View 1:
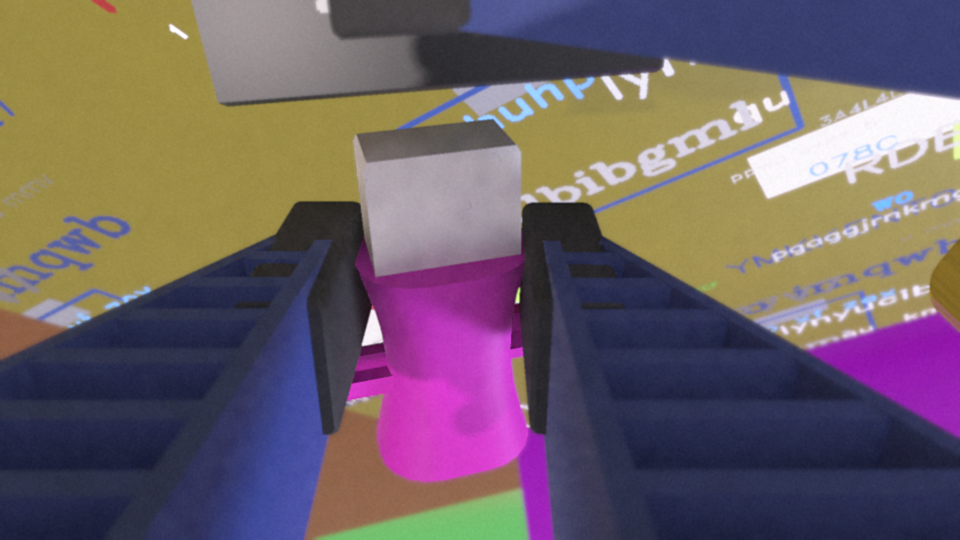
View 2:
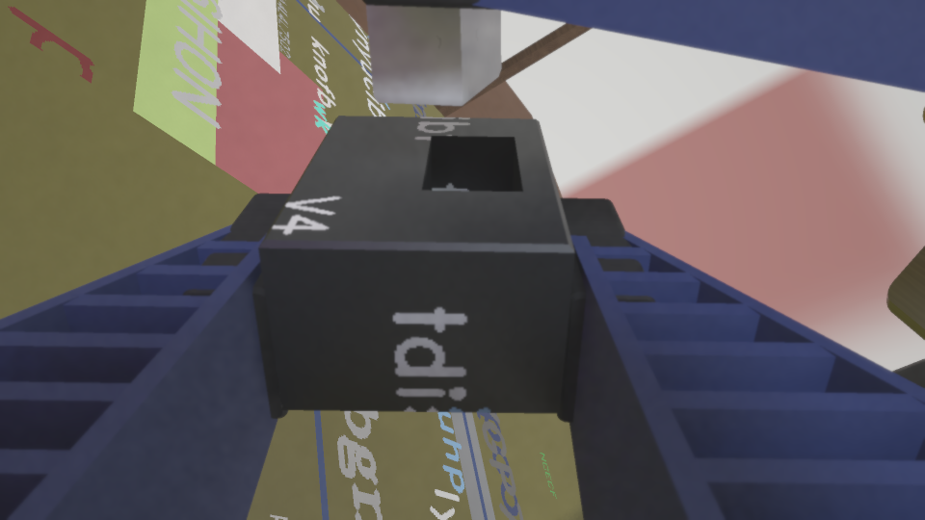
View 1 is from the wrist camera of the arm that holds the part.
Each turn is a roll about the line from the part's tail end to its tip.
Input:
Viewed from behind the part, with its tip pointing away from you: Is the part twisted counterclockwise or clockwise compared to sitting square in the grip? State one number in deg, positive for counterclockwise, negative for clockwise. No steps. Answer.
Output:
-15.3
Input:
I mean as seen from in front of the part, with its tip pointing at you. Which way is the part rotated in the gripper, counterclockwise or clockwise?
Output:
counterclockwise
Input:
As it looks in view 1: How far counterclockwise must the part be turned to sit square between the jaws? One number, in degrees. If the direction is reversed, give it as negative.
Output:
-15.3
